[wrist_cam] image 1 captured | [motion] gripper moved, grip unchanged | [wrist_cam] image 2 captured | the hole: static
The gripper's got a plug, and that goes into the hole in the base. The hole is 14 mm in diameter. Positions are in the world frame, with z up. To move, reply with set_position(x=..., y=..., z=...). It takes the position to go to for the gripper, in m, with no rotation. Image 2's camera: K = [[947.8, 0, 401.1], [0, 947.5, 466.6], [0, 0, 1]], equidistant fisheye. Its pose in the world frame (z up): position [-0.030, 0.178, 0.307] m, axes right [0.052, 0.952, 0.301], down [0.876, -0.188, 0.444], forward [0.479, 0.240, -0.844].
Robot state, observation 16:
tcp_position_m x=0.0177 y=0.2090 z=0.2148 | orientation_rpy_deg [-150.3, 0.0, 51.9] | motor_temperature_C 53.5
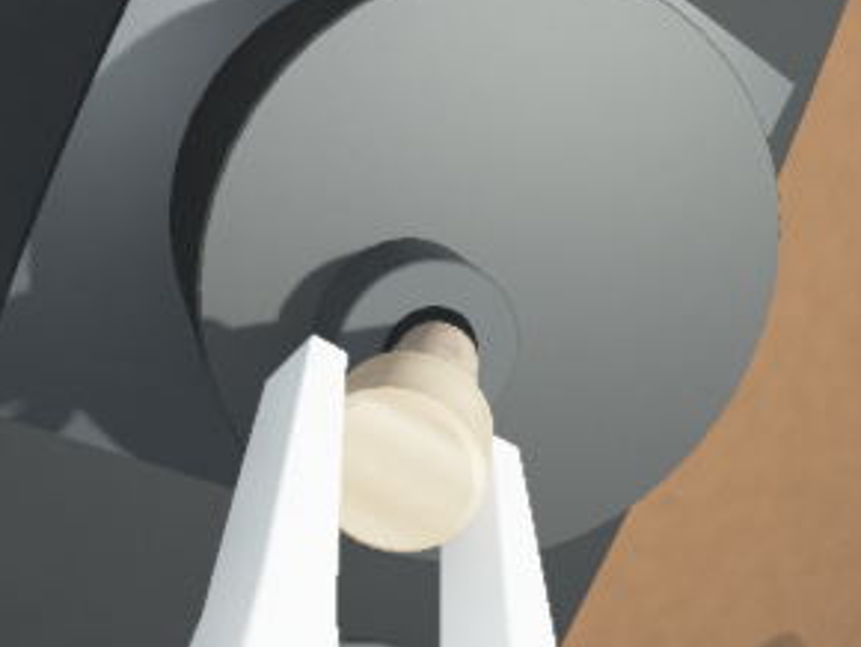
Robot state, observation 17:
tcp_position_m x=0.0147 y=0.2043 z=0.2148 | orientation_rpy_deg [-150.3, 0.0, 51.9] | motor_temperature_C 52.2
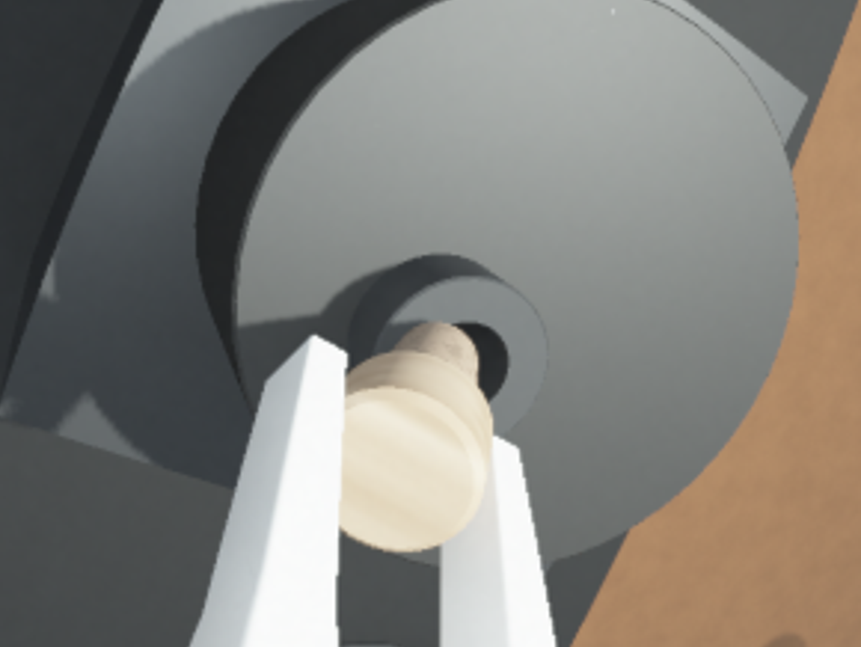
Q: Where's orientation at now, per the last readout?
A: [-150.3, 0.0, 51.9]
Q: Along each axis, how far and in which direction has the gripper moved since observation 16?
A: x=-0.0030 y=-0.0047 z=0.0000
